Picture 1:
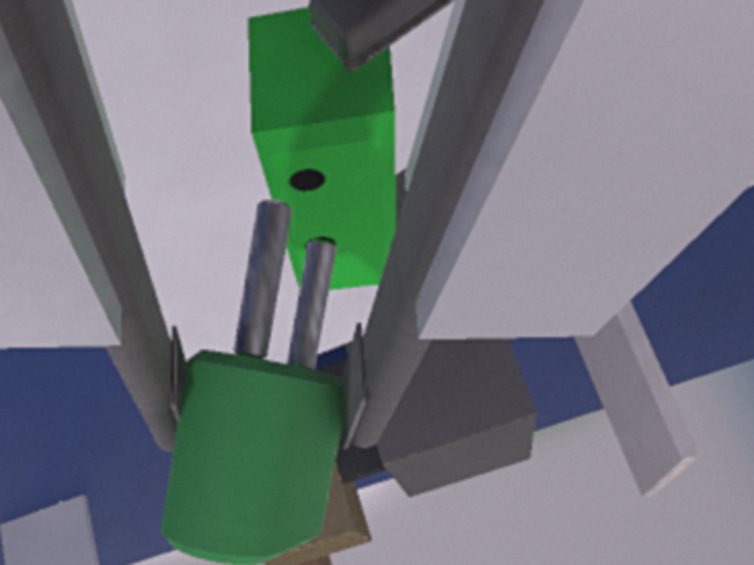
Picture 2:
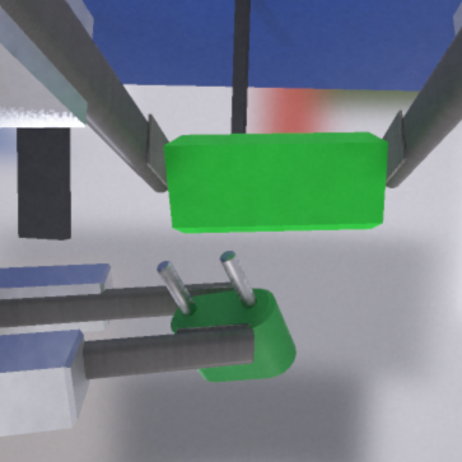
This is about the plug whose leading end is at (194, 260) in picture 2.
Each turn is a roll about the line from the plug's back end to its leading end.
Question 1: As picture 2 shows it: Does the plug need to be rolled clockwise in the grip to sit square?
no
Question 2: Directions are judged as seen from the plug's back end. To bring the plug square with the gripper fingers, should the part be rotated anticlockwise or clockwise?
clockwise
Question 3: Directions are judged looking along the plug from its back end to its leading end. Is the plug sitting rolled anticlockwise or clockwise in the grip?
anticlockwise
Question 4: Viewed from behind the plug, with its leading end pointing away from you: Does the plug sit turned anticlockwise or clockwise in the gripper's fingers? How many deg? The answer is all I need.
23.1° anticlockwise
